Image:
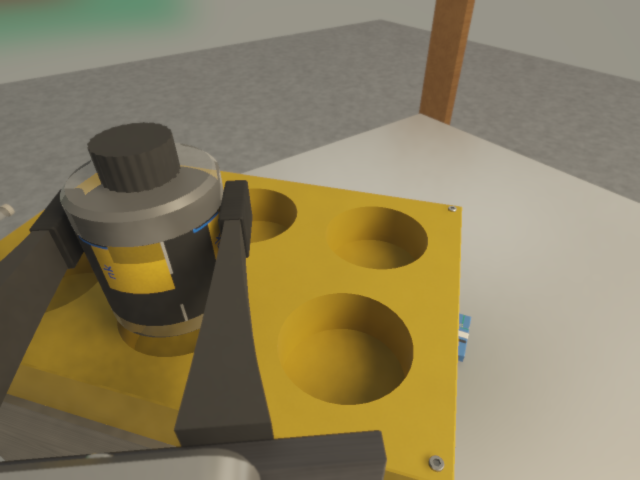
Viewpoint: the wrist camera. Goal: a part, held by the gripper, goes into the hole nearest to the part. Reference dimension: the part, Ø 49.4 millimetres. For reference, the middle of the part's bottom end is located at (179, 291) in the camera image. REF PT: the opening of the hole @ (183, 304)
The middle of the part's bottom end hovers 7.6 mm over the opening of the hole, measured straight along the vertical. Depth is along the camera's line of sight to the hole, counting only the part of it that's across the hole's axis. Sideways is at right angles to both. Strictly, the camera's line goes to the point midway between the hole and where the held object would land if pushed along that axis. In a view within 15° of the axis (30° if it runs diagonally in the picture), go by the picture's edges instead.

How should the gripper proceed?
It's lined up and straight, so push it straight in.
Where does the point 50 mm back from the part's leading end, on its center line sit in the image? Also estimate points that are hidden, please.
(145, 185)
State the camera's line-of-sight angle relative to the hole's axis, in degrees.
46°
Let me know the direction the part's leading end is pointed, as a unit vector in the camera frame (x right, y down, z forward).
[0.01, 0.78, 0.62]
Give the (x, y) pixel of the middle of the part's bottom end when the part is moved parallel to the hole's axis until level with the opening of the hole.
(182, 304)
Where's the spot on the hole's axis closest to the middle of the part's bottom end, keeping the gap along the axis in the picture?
(179, 292)
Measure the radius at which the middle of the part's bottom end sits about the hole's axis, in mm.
0.2 mm
